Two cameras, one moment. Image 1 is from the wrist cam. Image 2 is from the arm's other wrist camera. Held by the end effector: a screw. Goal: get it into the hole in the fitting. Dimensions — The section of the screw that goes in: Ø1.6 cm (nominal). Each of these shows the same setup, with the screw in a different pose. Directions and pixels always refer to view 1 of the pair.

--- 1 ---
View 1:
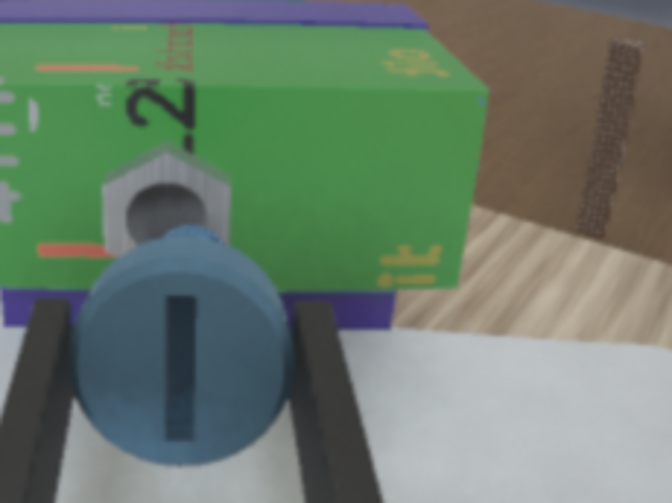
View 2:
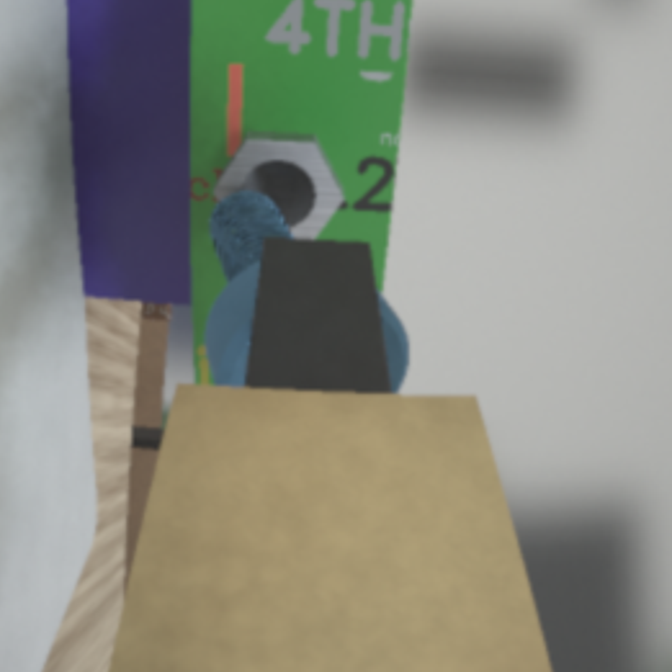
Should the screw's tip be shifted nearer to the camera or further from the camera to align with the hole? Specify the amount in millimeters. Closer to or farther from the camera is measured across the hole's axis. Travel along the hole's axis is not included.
Nearer, 7.1 mm
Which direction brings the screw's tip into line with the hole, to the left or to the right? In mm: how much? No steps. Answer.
Left, 5.1 mm
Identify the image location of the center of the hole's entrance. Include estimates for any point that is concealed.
(166, 220)

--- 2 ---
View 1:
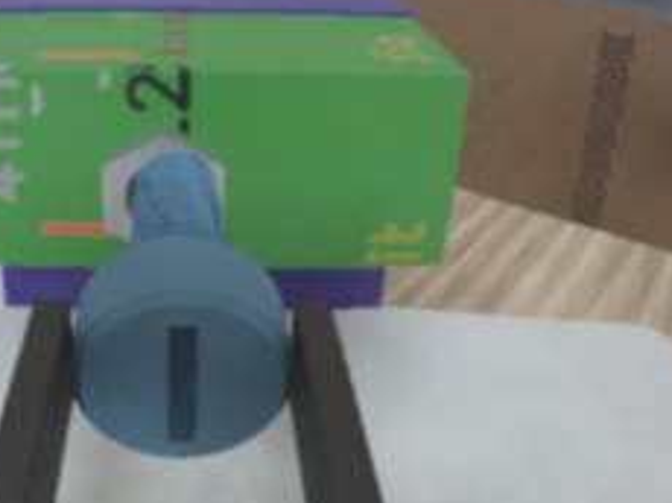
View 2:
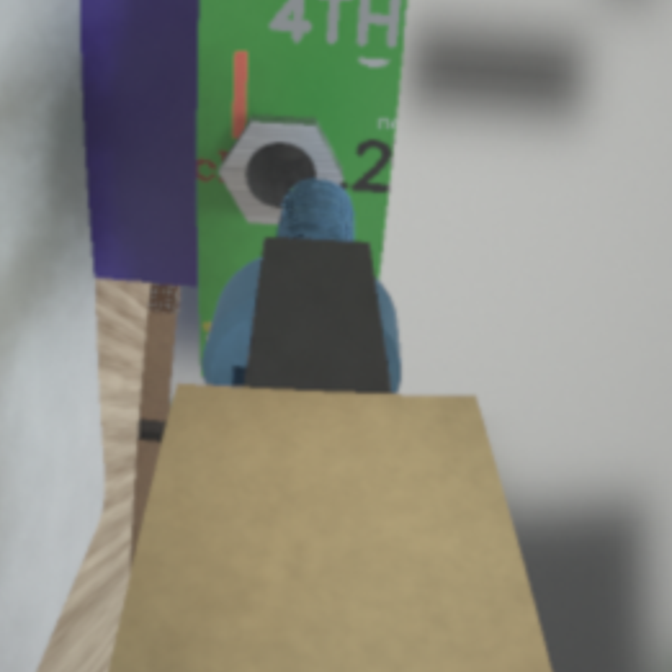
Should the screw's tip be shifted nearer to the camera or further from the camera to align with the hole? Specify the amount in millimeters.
Further, 8.9 mm
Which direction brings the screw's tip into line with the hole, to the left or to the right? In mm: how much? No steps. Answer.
Left, 2.4 mm
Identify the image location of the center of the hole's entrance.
(163, 199)

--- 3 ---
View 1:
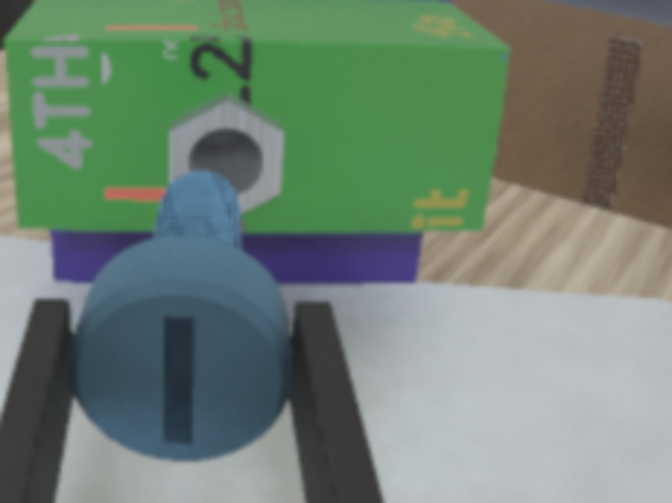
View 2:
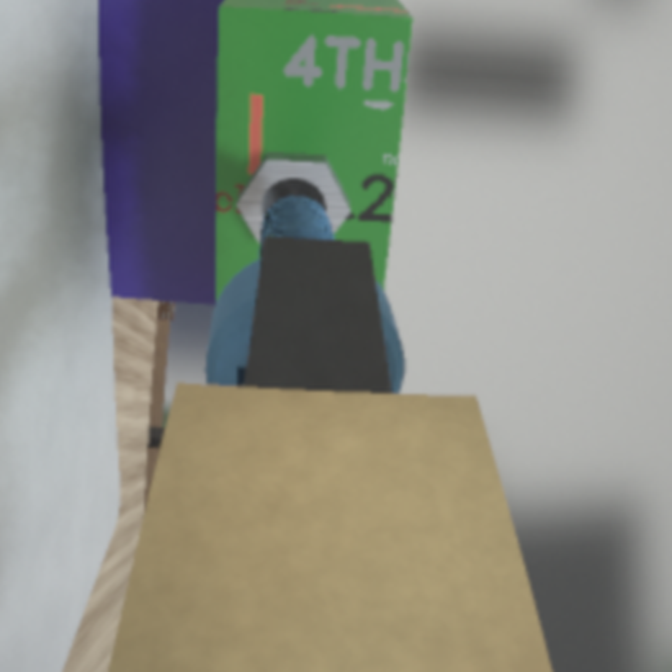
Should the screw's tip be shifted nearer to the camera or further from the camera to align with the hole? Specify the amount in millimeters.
Further, 1.4 mm
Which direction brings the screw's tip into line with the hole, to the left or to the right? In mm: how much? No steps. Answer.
Right, 5.9 mm
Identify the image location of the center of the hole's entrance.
(225, 163)

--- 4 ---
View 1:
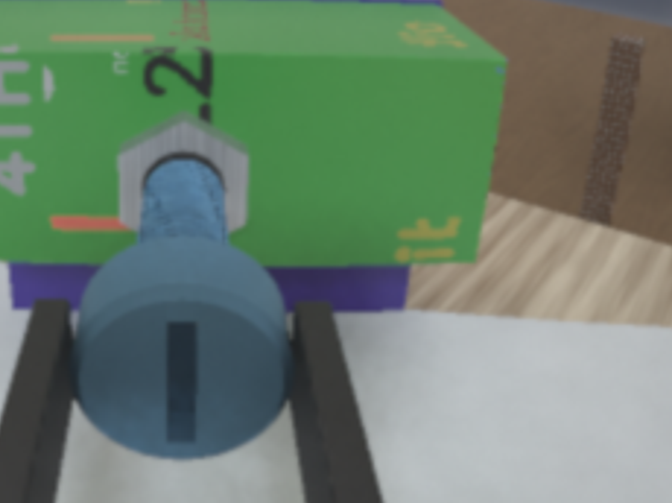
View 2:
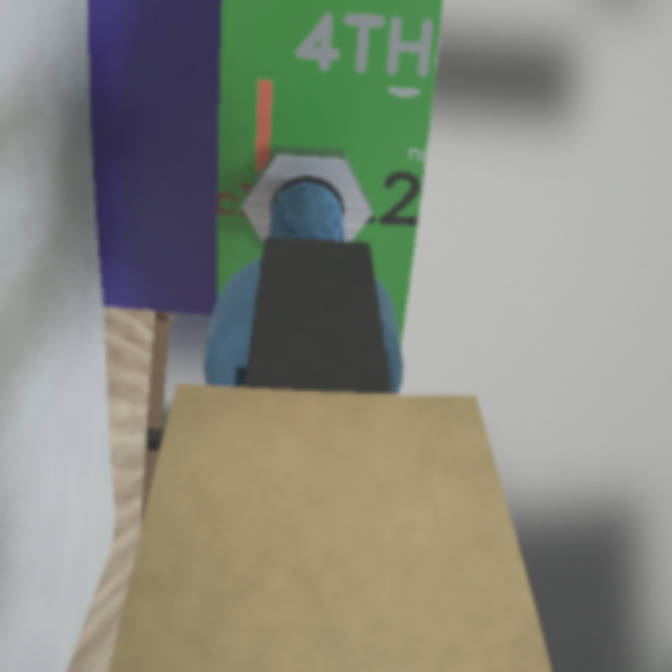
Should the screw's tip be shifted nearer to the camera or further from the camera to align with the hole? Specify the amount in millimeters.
0.0 mm
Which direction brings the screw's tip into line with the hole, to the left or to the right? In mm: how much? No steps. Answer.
0.0 mm
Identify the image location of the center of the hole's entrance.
(183, 190)
